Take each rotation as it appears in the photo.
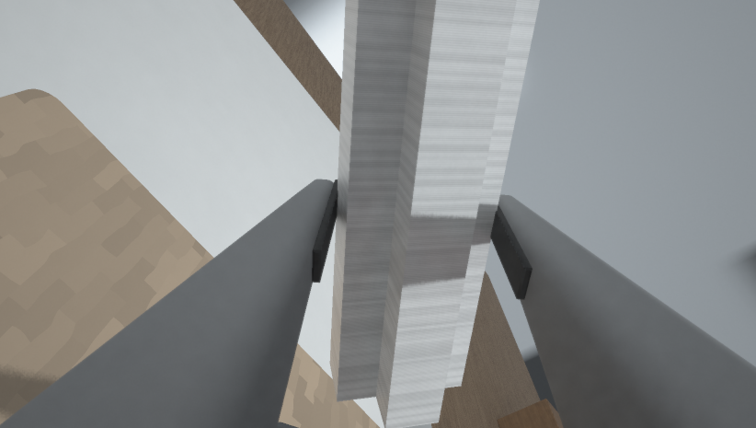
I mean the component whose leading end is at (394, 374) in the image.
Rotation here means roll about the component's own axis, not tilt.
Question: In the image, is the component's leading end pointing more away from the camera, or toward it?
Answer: away

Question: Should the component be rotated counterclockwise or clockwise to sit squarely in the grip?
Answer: clockwise
